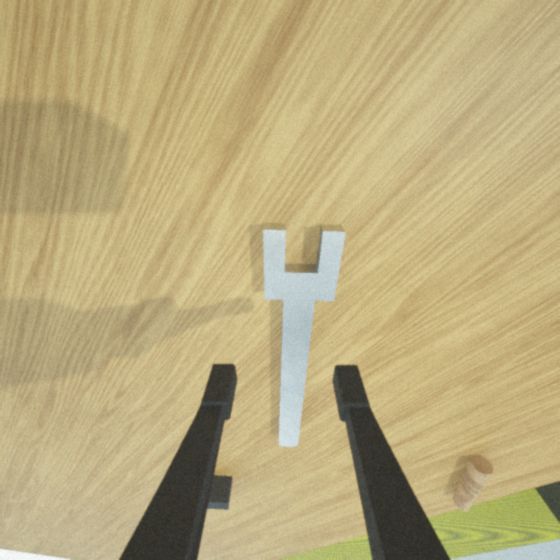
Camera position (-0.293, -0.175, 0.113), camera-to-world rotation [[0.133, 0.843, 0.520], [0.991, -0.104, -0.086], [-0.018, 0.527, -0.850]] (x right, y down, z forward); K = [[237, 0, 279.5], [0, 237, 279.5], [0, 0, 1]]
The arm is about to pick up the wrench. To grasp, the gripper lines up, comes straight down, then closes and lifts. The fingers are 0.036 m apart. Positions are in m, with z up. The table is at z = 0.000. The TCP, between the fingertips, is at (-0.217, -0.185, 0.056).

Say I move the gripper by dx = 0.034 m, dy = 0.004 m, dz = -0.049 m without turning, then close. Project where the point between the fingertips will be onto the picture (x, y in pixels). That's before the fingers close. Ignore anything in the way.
(297, 339)

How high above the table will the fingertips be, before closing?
0.007 m

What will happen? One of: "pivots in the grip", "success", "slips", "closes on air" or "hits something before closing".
success

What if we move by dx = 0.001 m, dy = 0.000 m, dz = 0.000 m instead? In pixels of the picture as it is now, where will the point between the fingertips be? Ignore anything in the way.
(285, 374)

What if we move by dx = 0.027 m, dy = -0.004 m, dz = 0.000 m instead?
(282, 413)
